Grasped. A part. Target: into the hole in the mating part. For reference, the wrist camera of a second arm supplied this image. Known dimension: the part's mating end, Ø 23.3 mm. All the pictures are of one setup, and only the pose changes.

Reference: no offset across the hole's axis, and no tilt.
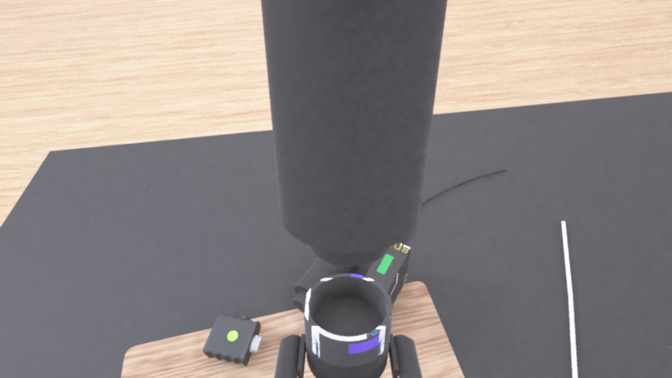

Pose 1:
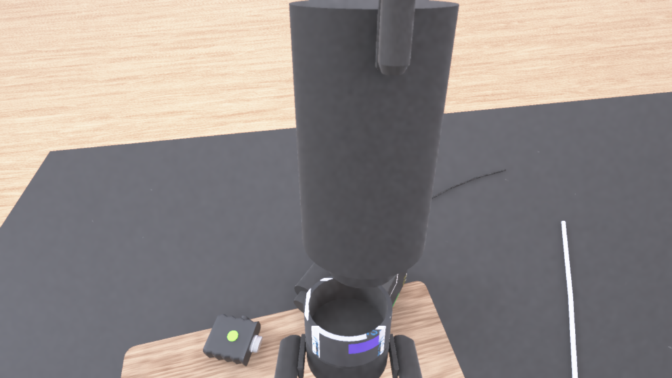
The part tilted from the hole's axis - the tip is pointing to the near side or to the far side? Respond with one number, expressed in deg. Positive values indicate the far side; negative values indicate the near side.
0
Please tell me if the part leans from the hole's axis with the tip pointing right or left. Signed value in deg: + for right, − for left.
0
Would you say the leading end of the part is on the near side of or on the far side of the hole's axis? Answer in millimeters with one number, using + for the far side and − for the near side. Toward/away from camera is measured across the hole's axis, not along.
+7.8
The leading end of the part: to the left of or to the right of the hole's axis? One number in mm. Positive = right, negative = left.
+4.0
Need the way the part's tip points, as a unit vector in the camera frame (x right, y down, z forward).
[0.00, 0.87, 0.49]

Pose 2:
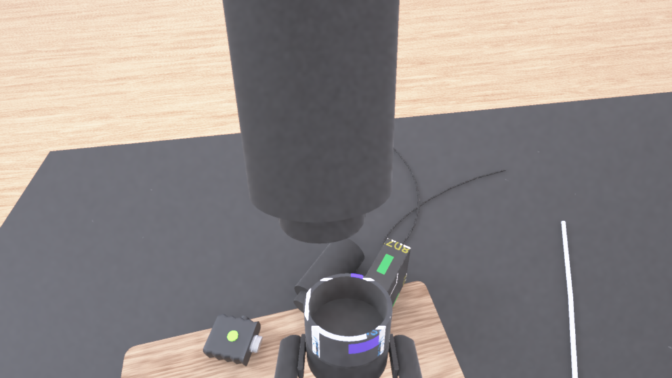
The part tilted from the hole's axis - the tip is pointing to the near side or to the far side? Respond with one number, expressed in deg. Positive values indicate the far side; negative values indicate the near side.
-4
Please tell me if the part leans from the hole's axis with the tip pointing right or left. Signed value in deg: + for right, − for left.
+1
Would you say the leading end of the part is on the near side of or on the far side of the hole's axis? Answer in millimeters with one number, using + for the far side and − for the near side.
+0.4
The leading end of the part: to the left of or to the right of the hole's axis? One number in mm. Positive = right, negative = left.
-7.3
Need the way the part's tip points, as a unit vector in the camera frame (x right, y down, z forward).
[0.02, 0.90, 0.43]

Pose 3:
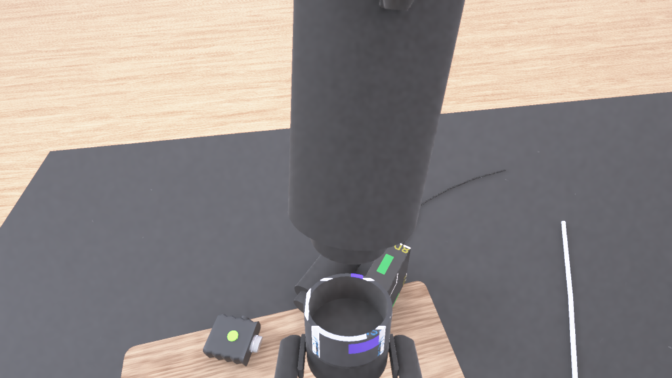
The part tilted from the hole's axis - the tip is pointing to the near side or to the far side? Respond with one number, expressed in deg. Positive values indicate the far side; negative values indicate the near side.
-2
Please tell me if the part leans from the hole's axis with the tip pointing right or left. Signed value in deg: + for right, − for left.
-5
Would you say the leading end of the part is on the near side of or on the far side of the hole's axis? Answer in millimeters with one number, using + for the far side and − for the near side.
+5.9
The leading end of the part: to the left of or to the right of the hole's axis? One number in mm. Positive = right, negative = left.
-0.1
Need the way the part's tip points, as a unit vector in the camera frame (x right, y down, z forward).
[-0.08, 0.88, 0.47]

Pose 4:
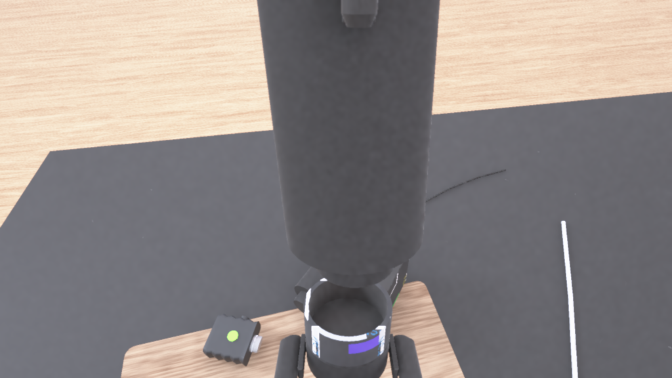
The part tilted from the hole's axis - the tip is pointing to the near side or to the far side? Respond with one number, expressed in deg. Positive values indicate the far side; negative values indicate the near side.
-2
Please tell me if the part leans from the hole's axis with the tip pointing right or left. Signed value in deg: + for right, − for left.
+3
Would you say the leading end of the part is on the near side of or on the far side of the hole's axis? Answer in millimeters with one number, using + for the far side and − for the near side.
-1.3
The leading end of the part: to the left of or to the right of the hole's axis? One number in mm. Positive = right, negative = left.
+1.9
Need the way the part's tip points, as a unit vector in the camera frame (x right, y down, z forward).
[0.04, 0.89, 0.45]

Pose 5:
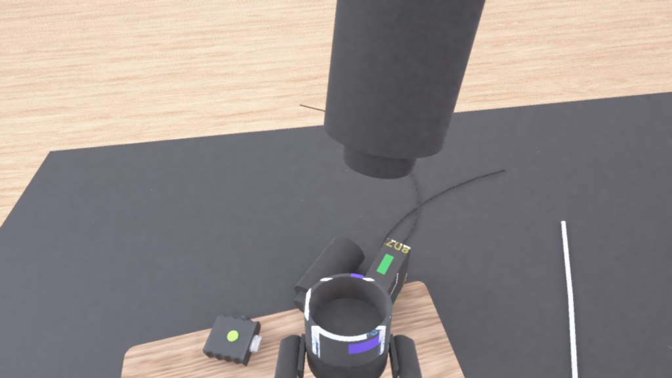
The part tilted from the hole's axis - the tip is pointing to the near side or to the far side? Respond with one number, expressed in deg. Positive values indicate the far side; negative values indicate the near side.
0
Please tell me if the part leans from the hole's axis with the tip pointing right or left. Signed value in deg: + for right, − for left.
-7
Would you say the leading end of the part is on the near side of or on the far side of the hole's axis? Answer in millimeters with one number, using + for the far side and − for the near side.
+24.3
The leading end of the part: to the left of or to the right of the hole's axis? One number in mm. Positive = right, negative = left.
+7.5
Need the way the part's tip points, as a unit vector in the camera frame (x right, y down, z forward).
[-0.12, 0.86, 0.50]
